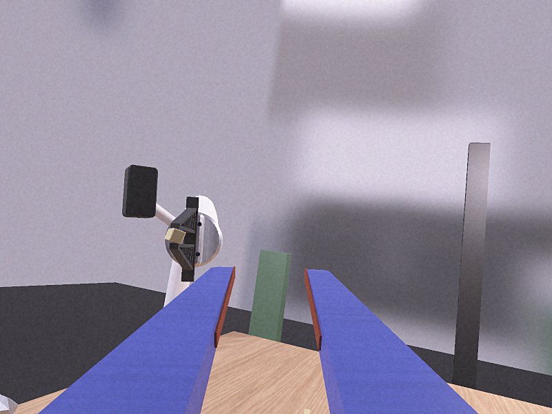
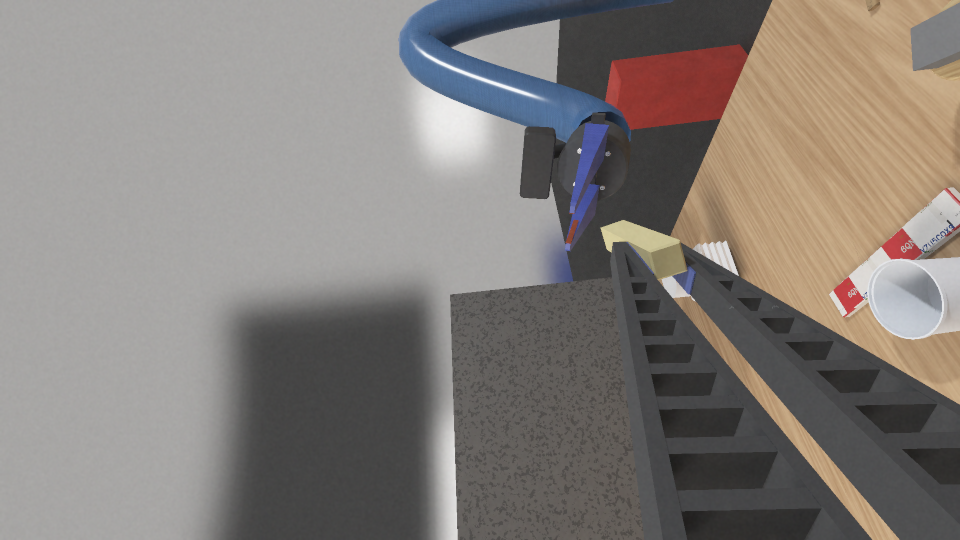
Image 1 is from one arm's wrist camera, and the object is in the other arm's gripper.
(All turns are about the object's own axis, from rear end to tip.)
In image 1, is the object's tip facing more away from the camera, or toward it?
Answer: Toward
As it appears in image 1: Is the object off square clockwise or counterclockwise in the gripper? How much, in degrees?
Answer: Clockwise, 18°
